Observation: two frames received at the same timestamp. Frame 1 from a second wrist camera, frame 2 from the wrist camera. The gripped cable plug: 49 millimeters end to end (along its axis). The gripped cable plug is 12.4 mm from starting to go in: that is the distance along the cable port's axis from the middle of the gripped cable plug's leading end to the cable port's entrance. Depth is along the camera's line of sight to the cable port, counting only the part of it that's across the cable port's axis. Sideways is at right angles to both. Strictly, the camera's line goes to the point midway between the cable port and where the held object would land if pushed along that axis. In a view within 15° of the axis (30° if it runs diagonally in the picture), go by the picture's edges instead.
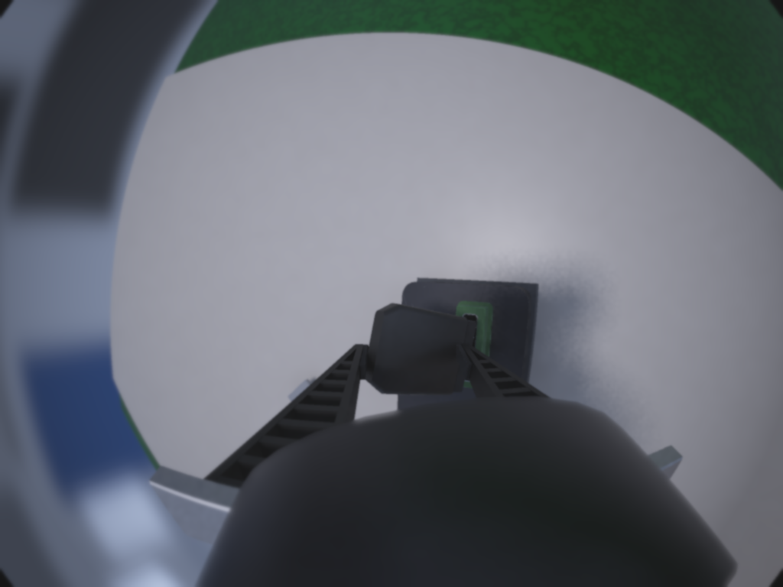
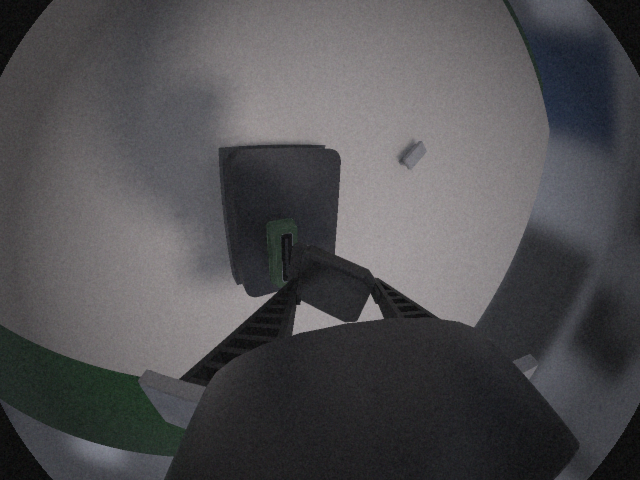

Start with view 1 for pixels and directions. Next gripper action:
Swing the gripped cable plug's rear end 31.8° to the right and 12.2° toward the bottom of the picture, pivoting on its leading end. Move the gripped cable plug 2.5 mm to the left and 1.3 mm toward the top of the picture. Then slide it straight in.

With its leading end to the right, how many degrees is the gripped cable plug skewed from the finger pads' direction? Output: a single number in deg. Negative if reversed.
61.5

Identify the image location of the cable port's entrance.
[467, 348]

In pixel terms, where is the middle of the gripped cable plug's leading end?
[465, 356]

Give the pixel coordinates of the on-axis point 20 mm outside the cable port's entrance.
[455, 357]

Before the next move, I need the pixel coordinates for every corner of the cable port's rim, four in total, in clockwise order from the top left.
[463, 313], [477, 315], [471, 381], [458, 379]

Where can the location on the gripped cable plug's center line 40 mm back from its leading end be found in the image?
[392, 348]

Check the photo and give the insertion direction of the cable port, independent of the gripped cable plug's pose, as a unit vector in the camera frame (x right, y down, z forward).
[0.51, -0.04, 0.86]

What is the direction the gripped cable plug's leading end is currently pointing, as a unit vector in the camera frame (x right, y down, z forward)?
[0.87, 0.19, 0.45]

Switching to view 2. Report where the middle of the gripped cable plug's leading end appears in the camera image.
[291, 266]

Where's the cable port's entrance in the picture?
[287, 258]

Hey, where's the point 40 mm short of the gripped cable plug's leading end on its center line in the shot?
[352, 295]

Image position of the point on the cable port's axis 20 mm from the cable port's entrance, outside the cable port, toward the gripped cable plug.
[301, 273]

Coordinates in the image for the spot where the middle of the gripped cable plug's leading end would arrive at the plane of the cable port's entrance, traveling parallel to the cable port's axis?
[283, 257]

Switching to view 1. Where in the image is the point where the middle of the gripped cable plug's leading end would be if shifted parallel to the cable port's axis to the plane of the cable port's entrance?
[472, 351]

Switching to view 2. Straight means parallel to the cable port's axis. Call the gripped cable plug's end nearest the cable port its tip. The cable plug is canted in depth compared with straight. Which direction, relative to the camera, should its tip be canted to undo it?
Away from the camera
